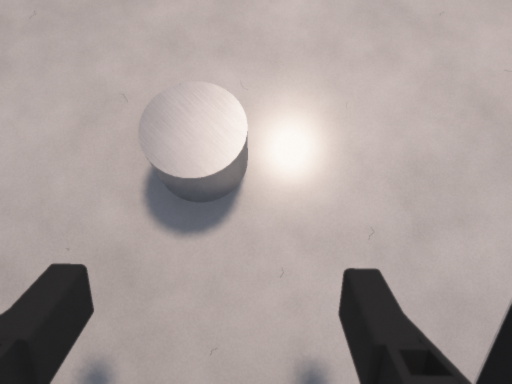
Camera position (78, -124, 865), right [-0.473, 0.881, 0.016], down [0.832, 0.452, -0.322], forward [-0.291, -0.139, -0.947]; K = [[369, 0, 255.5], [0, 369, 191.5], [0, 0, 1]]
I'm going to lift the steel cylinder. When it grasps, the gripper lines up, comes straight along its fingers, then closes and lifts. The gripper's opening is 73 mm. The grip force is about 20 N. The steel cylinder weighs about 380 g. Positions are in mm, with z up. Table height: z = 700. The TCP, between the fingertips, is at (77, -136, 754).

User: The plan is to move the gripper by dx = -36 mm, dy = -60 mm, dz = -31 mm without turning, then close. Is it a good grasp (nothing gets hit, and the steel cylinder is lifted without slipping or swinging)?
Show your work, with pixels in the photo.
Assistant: Open fingertips: (57, 148) and (229, 151)
Their height above the table: 22 mm
Way in: a finger hits the steel cylinder at (228, 164).
Answer: No

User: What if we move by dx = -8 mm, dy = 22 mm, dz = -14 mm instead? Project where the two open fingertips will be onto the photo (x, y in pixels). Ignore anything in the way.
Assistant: (178, 302) and (400, 305)

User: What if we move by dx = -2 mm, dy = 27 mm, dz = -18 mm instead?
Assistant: (185, 329) and (405, 332)

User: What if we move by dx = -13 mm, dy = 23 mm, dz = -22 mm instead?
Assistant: (192, 293) and (401, 296)
